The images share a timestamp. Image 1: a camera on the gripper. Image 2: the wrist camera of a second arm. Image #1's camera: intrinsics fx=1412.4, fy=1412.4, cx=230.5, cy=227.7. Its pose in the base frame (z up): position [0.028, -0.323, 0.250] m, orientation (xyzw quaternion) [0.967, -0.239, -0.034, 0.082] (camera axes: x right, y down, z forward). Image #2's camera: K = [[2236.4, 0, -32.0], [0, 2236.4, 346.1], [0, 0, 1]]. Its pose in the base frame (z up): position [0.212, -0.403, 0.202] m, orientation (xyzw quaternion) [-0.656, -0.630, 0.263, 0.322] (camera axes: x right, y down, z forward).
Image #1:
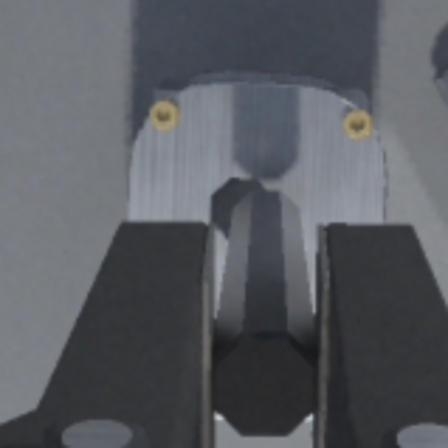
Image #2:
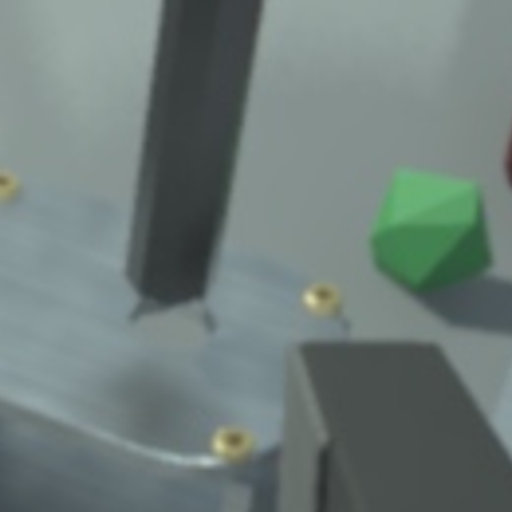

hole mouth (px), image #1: (242, 210)
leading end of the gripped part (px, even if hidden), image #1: (266, 221)
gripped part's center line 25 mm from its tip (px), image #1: (265, 253)
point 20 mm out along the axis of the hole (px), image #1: (239, 232)
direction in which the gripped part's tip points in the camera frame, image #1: [0.03, -0.17, 0.98]
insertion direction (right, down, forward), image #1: [0.03, -0.17, 0.98]
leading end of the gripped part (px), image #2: (169, 281)
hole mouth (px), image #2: (173, 321)
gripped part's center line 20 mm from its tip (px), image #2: (191, 143)
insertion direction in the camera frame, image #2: [-0.06, 0.75, 0.65]
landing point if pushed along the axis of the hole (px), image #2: (160, 339)
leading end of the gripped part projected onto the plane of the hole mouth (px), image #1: (266, 211)
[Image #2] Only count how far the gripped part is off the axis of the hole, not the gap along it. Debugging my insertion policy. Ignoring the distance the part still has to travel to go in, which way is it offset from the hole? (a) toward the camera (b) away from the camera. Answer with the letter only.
a
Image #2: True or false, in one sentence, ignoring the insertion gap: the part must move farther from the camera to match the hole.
True, it must move farther from the camera.
